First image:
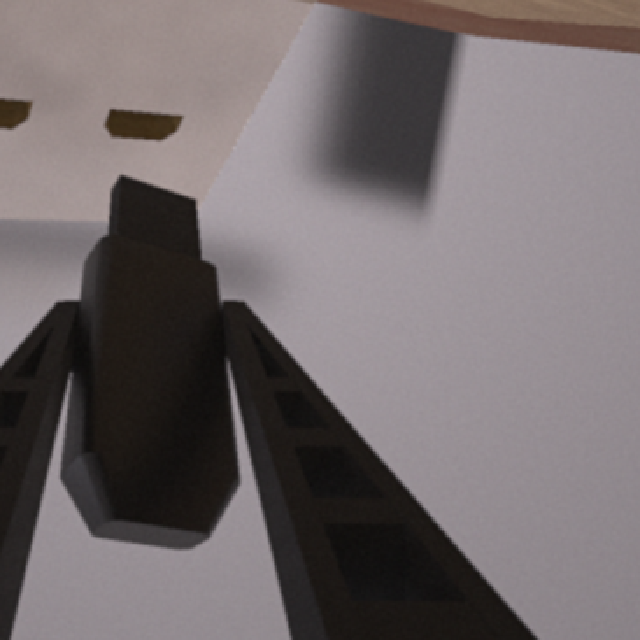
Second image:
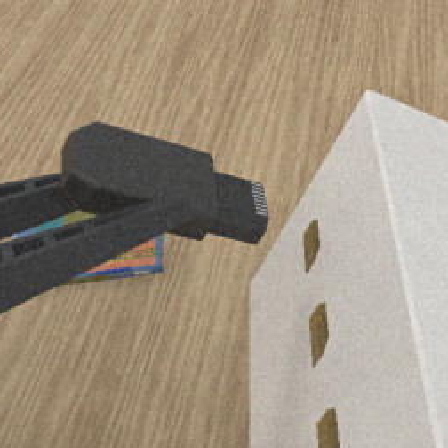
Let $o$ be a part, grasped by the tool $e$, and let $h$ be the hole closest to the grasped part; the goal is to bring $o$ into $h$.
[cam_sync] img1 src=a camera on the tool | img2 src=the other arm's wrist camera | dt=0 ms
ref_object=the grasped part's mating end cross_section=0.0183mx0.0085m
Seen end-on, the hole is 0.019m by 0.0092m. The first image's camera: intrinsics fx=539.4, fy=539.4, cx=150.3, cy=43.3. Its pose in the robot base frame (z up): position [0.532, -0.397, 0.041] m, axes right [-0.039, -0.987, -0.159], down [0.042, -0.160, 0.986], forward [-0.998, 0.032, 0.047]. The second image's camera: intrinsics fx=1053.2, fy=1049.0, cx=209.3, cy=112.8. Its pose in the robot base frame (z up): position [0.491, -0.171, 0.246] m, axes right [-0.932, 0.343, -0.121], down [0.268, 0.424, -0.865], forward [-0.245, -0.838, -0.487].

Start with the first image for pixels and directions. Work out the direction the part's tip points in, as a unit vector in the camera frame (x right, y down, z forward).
[0.00, -0.56, 0.83]
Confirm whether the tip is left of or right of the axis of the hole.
left
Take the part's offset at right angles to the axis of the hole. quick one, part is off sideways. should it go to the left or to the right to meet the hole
to the right
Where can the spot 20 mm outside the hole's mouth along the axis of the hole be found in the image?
[160, 192]
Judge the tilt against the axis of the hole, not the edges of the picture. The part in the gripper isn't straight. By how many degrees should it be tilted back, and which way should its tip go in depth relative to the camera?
5°, tip toward the camera
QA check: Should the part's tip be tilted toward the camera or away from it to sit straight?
The tip should be tilted 5° toward the camera.
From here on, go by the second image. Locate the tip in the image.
[259, 210]
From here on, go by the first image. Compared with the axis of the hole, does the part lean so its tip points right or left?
right
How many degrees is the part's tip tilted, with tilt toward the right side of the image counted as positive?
11°
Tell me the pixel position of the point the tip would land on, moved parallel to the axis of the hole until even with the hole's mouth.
[135, 137]
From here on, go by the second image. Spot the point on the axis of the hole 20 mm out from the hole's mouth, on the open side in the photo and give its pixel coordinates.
[246, 218]
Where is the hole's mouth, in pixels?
[311, 243]
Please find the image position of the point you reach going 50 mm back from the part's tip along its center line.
[90, 165]
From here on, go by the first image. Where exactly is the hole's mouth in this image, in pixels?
[142, 126]
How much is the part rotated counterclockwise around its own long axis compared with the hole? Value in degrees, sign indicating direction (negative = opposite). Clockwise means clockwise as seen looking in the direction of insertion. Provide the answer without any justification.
-8
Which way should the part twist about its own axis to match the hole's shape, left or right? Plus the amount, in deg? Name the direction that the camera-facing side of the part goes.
left, 8 deg
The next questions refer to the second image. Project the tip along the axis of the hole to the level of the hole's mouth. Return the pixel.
[318, 233]
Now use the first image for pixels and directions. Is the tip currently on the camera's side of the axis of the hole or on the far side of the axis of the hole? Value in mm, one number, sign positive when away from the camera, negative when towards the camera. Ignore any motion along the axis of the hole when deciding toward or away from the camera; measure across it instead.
3.4
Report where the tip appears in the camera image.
[150, 197]
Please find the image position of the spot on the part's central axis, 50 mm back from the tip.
[151, 476]
